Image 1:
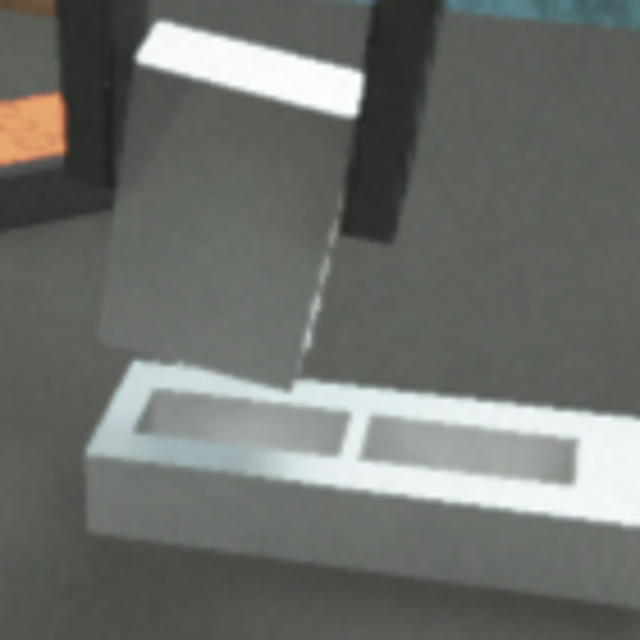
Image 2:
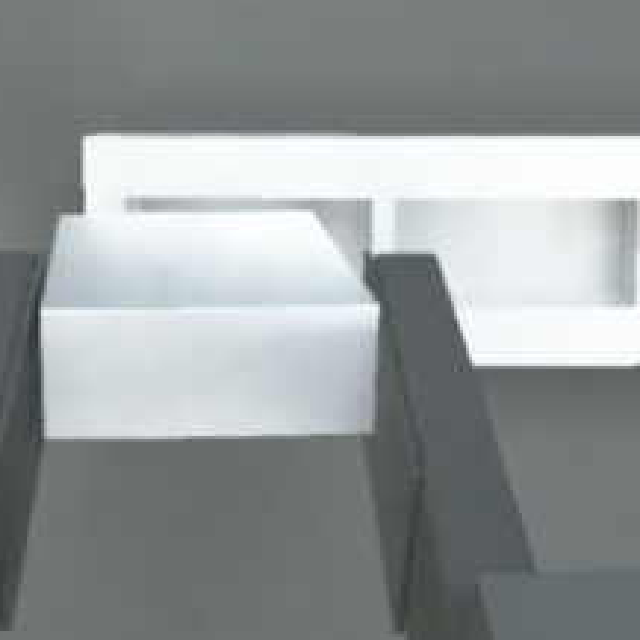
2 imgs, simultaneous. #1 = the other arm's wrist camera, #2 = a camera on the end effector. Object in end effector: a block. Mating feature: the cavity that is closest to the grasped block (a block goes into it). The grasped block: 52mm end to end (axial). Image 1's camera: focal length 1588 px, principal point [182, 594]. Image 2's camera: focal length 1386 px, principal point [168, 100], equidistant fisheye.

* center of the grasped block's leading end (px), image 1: [203, 346]
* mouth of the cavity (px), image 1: [243, 421]
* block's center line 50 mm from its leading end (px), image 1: [253, 83]
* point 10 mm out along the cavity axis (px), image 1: [244, 372]
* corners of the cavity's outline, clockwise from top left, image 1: [153, 387], [353, 411], [339, 458], [131, 432]
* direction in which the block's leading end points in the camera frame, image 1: [-0.15, 0.70, 0.70]
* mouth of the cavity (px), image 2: [247, 251]
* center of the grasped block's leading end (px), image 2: [186, 263]
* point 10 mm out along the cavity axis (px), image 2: [242, 260]
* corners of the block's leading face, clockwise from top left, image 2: [60, 214], [310, 212], [308, 309], [62, 312]
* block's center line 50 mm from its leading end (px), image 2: [209, 367]
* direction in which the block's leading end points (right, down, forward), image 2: [-0.04, -0.11, 0.99]
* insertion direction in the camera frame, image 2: [0.13, -0.01, 0.99]
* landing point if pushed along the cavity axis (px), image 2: [197, 251]
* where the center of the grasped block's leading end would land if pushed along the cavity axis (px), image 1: [202, 416]
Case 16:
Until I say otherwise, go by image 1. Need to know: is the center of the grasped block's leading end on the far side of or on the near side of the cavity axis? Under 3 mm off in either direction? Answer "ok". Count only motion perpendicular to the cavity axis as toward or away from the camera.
ok
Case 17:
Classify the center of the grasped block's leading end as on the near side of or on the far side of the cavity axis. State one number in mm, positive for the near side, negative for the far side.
-2
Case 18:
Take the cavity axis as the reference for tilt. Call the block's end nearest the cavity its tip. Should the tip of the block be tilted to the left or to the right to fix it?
The tip should be tilted to the right.
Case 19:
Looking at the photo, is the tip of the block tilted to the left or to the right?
To the left.
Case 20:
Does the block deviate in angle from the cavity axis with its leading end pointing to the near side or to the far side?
far side
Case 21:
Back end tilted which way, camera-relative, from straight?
Toward the camera.
